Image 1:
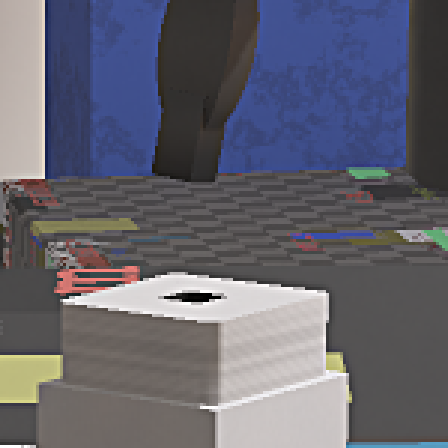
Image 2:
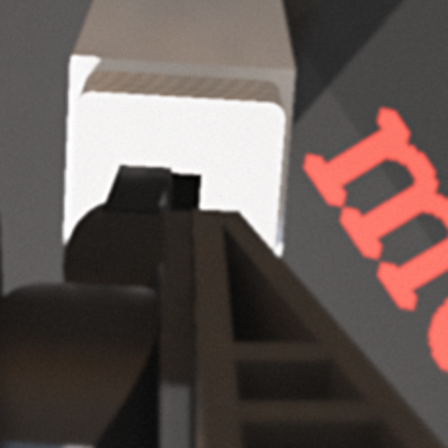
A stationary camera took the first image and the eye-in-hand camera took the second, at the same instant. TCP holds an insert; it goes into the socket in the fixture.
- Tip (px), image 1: [183, 178]
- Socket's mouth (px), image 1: [194, 296]
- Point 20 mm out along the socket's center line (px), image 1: [196, 79]
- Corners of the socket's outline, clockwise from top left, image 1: [159, 297], [189, 290], [228, 295], [199, 303]
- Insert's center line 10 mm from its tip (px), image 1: [203, 68]
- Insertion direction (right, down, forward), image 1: [0.02, 0.95, 0.32]
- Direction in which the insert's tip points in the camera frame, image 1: [-0.15, 0.95, 0.27]
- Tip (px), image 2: [146, 187]
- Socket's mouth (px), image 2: [174, 196]
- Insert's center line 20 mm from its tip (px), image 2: [100, 320]
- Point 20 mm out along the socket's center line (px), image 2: [167, 285]
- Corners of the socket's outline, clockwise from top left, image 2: [150, 171], [202, 174], [198, 222], [148, 219]
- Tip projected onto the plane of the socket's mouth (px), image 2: [152, 143]
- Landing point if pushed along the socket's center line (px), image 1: [182, 307]
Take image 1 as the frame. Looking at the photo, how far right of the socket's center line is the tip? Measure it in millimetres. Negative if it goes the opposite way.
-1
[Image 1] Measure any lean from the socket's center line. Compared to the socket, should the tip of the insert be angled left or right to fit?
Right.
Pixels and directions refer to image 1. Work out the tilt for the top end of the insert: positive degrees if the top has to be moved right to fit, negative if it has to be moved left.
-10°
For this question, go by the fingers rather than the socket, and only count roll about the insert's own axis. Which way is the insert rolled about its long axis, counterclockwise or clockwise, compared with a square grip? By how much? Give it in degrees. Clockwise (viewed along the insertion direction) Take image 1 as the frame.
1° counterclockwise
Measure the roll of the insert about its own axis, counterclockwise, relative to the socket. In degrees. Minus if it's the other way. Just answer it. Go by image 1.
+3
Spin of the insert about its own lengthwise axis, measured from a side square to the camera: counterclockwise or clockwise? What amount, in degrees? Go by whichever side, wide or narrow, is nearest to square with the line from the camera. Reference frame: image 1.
Can't tell exactly from this view: probably between 55° clockwise and 25° clockwise. I'd look again from closer, or from another side.
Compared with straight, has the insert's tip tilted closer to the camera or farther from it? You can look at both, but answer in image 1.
Closer to the camera.
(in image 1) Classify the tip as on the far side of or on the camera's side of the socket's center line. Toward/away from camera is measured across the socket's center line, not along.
Camera's side
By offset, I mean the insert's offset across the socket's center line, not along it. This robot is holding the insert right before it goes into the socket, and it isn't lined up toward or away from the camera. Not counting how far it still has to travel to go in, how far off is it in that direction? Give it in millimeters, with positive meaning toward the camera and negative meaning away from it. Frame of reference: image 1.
+5 mm
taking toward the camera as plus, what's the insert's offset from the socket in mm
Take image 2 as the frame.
+5 mm
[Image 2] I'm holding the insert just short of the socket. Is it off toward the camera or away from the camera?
It's off toward the camera.
